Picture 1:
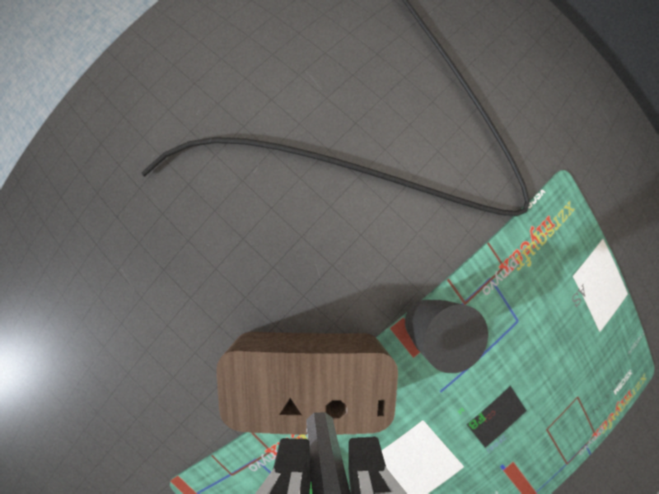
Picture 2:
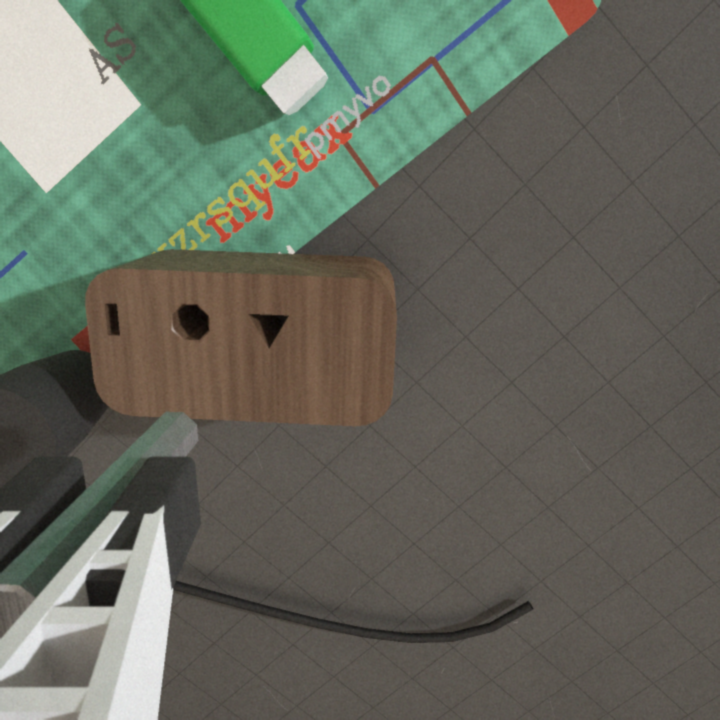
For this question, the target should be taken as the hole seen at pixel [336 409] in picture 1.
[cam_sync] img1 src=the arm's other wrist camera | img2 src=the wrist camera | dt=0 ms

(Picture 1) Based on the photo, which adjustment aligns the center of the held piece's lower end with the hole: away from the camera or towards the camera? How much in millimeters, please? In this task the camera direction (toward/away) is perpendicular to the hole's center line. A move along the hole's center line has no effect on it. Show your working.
Picture 1: tip at (319, 422), hole at (336, 409)
Picture 2: tip at (177, 430), hole at (190, 322)
Let g be the gap along the axis, d the offset away from picture 1's camera, and s the offset to the right in picture 1
s ≈ -6.9 mm
In picture 1 it looks 3.7 mm out along the axis: 0.44 g + 0.9 d + 0.04 s = 3.7
In picture 2 it looks 16.0 mm out along the axis: 0.39 g - 0.49 d + 0.78 s = 16.0
Solving: g = 37.4 mm, d = -13.9 mm
Answer: away, 13.9 mm

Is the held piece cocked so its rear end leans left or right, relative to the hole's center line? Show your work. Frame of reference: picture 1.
Tip at (319, 422)
30 mm back along its center line: (327, 474)
If it were straight, that would be at (322, 474)
The difference has a component of 4.9 px right
At about 3.91 px/mm, that's 4.9 / 3.91 = 1.3 mm
Its rear end leans asin(1.3 / 30) = 2° that way, so its tip points left
Answer: right

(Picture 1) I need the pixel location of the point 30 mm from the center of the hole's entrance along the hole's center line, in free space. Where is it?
(341, 443)

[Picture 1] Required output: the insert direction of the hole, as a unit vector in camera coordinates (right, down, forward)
[-0.05, 0.01, 1.00]

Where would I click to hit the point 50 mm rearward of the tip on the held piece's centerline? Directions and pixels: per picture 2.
(24, 601)

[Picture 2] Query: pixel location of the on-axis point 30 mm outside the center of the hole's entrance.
(144, 358)

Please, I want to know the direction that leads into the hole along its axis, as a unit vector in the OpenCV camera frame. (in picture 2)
[0.04, -0.31, 0.95]

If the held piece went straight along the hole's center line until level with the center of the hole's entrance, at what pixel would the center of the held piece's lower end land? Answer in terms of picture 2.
(224, 371)

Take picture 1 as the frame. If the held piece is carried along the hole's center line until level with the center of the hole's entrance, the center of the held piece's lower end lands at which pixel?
(317, 383)

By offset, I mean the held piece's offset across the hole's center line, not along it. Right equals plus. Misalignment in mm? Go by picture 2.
8.0 mm

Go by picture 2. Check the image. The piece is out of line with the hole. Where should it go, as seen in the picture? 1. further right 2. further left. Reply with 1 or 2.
2

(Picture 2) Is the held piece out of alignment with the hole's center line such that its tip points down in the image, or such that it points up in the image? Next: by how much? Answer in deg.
0°
